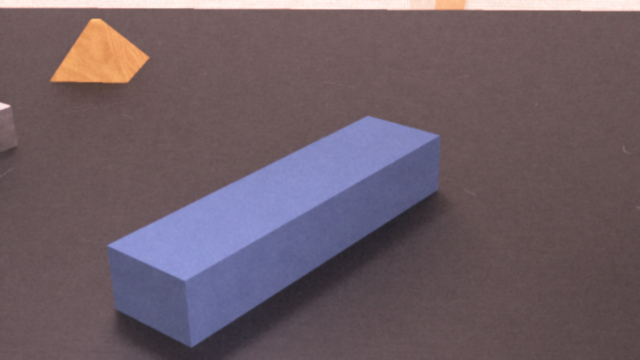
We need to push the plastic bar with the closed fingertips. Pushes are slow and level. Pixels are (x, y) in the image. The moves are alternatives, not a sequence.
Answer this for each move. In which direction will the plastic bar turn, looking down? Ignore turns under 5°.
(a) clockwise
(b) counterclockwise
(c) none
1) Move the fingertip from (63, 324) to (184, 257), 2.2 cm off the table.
c
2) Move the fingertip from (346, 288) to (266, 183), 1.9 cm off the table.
a
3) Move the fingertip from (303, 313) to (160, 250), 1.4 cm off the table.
a
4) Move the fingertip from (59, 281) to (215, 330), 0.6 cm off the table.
b
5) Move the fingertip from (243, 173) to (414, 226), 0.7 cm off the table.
a
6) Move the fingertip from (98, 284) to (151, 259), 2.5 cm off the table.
c
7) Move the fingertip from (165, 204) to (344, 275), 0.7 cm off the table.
b
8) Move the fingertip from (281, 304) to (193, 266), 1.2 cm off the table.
a
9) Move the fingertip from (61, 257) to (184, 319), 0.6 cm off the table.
b
